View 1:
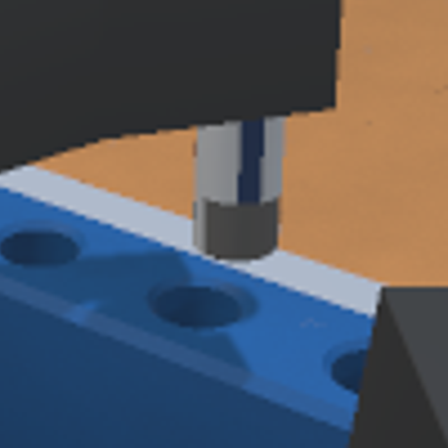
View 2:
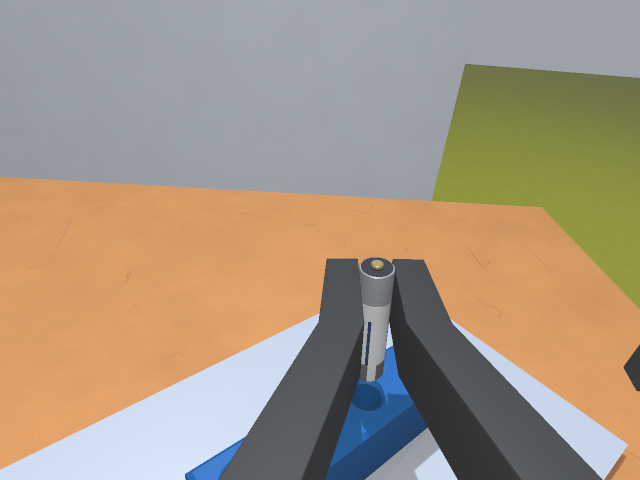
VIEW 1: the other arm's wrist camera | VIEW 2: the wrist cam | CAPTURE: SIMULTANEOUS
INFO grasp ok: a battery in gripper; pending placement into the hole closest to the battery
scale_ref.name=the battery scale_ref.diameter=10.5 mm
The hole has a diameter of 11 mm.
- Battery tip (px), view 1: (235, 245)
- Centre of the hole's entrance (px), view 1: (197, 301)
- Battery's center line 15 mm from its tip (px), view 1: (240, 134)
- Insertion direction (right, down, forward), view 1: [0.04, 0.88, 0.48]
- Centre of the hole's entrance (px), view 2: (366, 394)
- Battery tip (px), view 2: (367, 369)
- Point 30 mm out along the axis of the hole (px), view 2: (379, 331)
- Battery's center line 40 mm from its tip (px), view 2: (376, 277)
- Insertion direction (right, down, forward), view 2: [-0.08, 0.84, 0.54]
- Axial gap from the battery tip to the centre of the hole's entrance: 8 mm
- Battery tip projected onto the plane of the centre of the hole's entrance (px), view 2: (364, 384)
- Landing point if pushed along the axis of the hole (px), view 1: (230, 296)
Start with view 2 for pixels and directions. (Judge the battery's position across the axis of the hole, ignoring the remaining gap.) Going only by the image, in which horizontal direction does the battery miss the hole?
Leftward
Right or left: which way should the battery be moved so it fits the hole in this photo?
right
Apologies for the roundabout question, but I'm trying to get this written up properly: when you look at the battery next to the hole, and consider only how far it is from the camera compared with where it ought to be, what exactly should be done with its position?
Move it closer to the camera
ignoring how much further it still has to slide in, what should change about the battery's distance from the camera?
make it closer
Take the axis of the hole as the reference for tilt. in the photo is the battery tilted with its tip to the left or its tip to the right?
right
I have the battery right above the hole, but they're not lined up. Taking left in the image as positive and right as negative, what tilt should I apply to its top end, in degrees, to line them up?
-4°
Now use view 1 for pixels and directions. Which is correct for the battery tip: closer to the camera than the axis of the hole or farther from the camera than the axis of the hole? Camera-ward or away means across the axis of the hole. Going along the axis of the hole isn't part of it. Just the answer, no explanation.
Farther
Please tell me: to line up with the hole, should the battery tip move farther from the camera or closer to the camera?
Closer
